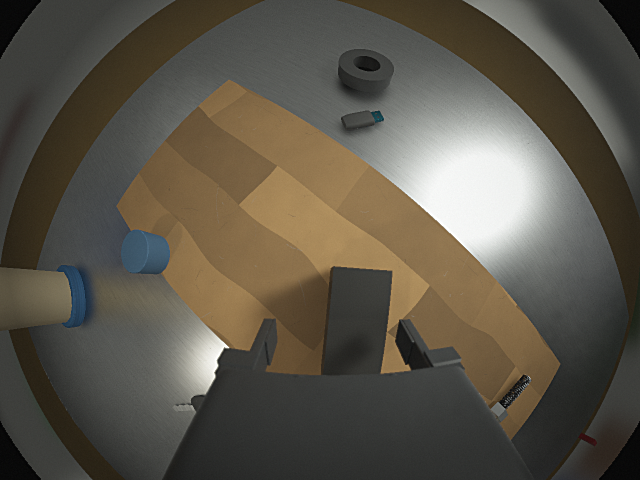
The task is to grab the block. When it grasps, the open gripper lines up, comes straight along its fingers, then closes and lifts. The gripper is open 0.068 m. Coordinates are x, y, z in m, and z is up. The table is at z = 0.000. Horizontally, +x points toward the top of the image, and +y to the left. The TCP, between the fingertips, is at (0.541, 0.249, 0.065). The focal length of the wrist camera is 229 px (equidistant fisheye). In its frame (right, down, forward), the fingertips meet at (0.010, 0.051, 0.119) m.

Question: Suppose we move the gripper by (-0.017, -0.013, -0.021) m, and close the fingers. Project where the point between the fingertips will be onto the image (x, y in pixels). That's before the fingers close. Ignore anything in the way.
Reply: (355, 348)

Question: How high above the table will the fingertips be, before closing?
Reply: 0.044 m

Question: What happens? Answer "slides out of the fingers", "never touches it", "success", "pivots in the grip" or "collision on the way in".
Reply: success

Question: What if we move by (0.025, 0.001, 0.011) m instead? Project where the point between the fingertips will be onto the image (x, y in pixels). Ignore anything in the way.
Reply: (337, 288)

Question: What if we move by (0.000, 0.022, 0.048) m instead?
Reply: (285, 364)

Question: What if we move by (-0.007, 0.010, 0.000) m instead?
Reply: (319, 345)

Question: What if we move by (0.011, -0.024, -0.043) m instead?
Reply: (365, 302)
